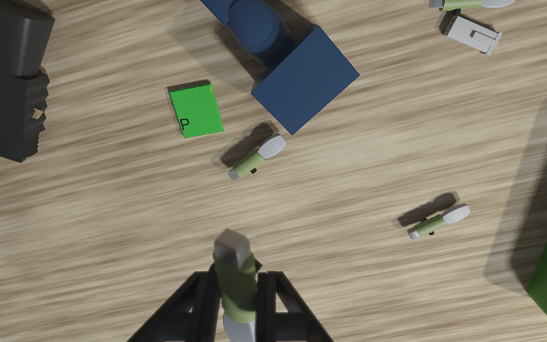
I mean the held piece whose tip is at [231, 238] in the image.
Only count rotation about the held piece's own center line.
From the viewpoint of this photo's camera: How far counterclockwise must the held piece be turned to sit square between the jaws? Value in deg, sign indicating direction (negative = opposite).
+30

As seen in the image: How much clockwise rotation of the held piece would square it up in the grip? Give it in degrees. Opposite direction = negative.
-30

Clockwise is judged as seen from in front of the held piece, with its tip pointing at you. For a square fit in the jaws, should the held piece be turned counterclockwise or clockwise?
Counterclockwise

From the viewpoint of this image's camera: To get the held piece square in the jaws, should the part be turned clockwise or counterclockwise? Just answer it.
Counterclockwise
